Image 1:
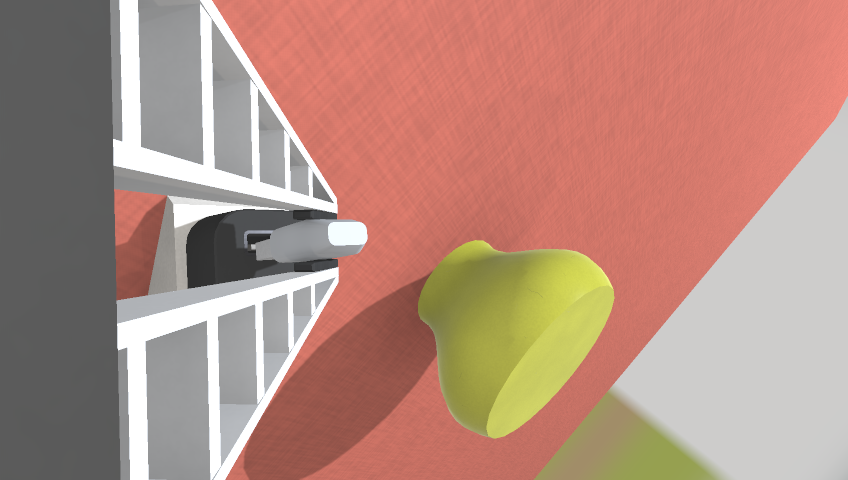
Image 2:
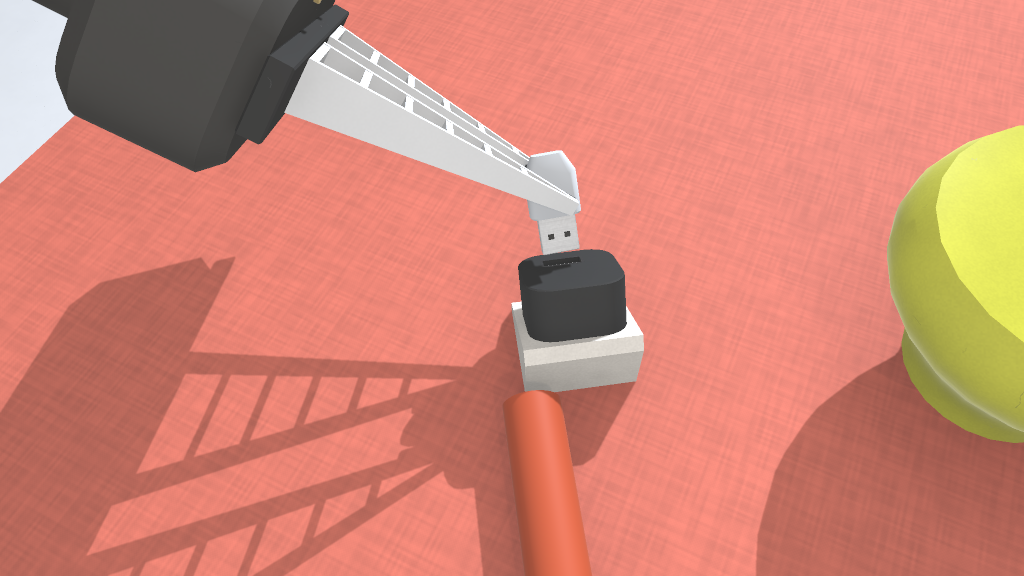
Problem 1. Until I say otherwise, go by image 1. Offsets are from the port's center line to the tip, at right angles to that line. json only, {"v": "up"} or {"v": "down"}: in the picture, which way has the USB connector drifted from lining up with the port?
{"v": "down"}
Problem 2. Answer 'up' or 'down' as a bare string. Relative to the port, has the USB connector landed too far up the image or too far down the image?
down
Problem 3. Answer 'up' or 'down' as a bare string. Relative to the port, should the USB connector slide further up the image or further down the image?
up
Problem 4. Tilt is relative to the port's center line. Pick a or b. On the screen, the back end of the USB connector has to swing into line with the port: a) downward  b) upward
a
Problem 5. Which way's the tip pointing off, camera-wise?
Away from the camera.
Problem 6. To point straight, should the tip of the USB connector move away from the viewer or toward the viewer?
toward
